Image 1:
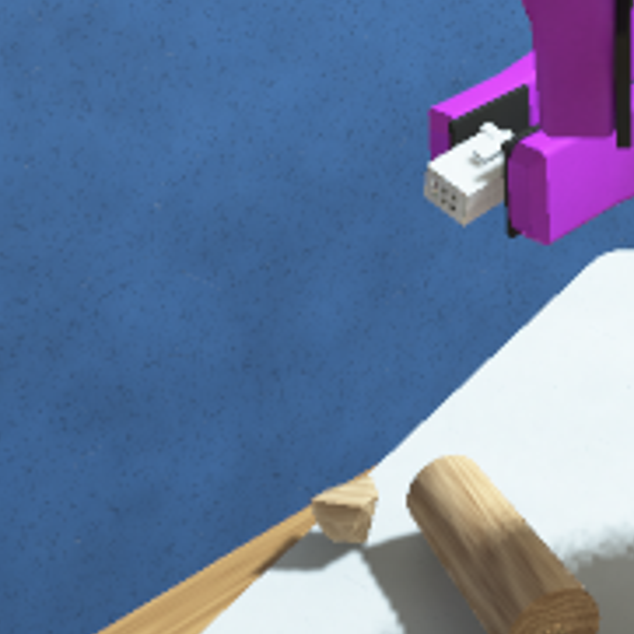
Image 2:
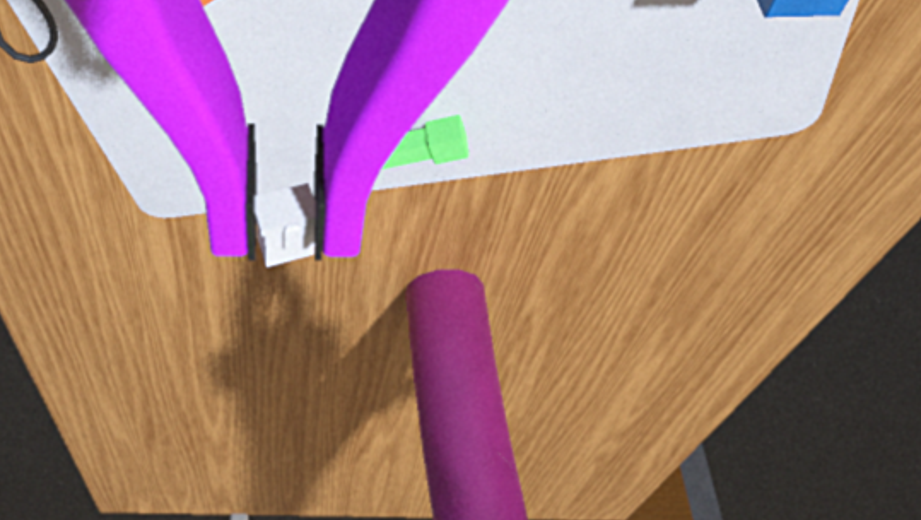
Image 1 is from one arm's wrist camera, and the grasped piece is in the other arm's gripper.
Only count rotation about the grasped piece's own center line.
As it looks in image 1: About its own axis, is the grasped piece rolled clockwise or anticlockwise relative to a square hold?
clockwise
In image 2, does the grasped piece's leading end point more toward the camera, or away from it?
away
